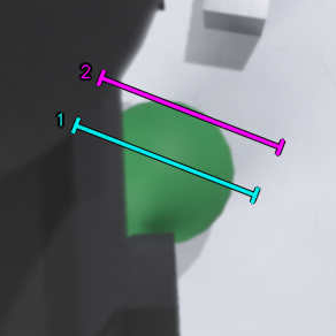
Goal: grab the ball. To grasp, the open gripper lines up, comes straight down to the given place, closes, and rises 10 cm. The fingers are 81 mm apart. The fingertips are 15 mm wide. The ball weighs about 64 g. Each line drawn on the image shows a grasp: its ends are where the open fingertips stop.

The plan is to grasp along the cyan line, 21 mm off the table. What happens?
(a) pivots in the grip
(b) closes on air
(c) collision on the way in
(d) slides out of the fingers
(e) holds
e
